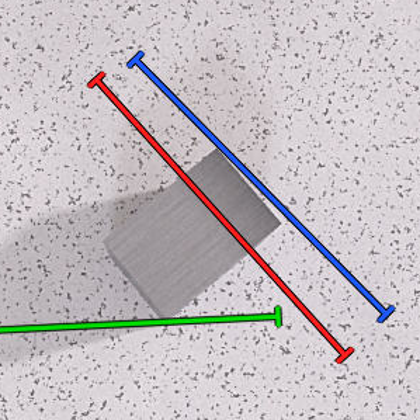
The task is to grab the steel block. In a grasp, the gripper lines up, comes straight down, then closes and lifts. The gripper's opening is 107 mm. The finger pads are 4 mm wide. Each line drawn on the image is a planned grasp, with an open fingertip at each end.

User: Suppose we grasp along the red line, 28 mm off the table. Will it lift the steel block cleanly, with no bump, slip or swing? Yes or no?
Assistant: Yes
